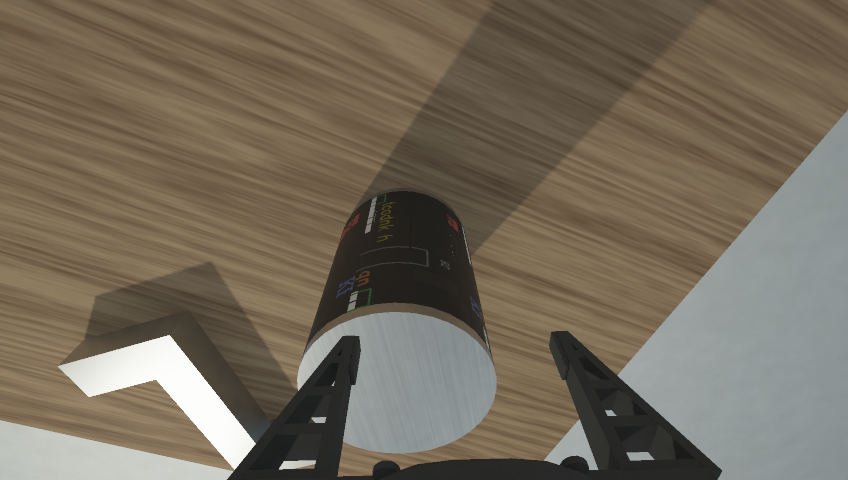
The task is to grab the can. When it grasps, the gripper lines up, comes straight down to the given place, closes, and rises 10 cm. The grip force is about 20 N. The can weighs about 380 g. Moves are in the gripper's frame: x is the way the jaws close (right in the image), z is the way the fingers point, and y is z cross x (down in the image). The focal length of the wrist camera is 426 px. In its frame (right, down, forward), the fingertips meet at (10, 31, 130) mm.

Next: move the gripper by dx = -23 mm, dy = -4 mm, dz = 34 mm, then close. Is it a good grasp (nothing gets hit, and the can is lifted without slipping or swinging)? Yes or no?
No
